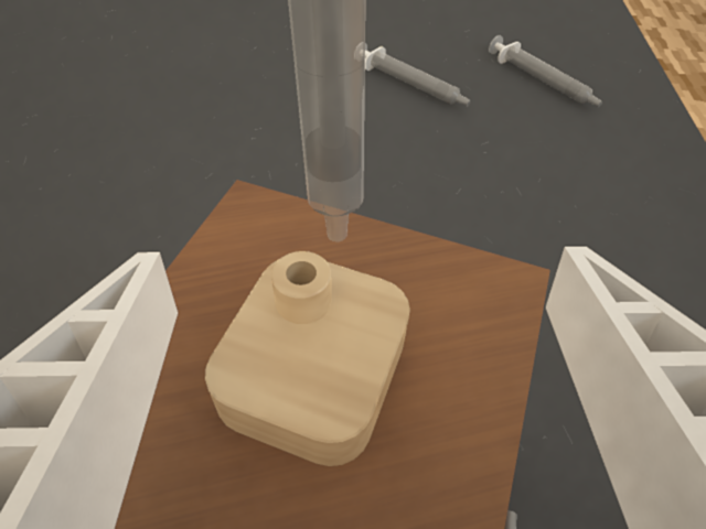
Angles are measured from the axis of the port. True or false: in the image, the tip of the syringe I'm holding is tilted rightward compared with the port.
True
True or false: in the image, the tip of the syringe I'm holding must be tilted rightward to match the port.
False
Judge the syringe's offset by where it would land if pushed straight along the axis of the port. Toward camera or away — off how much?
7.5 mm away from the camera.
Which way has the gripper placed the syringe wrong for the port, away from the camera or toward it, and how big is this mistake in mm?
Away from the camera, 7.5 mm.
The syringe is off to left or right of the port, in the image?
Right
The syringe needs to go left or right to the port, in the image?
Left
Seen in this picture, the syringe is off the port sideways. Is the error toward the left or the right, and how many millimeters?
Toward the right, 9.0 mm
